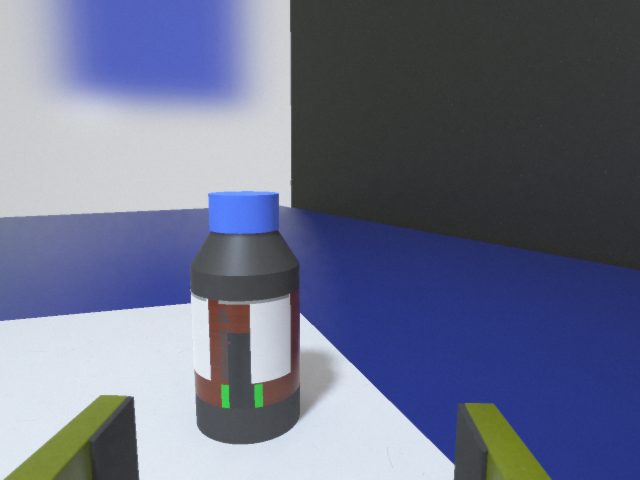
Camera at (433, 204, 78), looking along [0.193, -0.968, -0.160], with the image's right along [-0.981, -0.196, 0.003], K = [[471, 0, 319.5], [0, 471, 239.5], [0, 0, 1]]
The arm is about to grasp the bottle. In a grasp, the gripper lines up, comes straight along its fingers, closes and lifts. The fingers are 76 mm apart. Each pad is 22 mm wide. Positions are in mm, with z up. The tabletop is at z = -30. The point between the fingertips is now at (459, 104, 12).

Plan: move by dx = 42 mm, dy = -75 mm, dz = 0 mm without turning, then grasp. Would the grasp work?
Yes
